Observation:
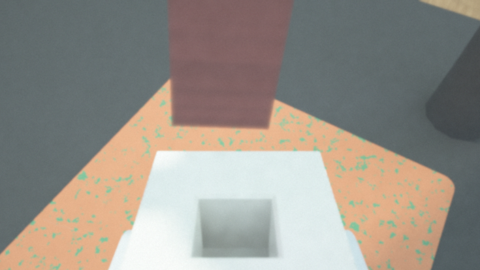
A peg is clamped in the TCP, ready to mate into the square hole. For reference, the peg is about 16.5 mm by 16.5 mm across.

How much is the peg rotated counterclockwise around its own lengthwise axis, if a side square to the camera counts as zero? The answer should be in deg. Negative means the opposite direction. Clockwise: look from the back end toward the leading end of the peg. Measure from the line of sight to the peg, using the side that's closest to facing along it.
4

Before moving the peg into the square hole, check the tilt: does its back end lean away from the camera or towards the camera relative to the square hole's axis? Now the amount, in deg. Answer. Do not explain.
7° towards

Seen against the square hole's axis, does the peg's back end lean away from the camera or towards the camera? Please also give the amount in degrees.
7° towards

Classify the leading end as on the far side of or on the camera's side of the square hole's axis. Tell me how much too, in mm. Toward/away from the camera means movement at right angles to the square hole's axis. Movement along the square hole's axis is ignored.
1.8 mm to the far side

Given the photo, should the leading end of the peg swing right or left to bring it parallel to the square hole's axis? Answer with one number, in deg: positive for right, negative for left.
5

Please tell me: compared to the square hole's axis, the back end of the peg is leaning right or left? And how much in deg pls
5° right

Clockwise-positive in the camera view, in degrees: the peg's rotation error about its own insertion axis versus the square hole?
-4°
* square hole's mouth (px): (234, 222)
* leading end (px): (219, 100)
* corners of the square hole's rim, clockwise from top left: (198, 195), (272, 195), (278, 255), (190, 255)
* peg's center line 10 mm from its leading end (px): (223, 50)
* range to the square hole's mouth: 8.5 cm
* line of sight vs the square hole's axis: 44°
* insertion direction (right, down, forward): [0.00, 0.80, 0.60]
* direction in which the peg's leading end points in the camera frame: [-0.10, 0.73, 0.68]
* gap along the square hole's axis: 30.5 mm
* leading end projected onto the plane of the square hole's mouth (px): (223, 217)
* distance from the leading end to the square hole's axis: 3.2 mm
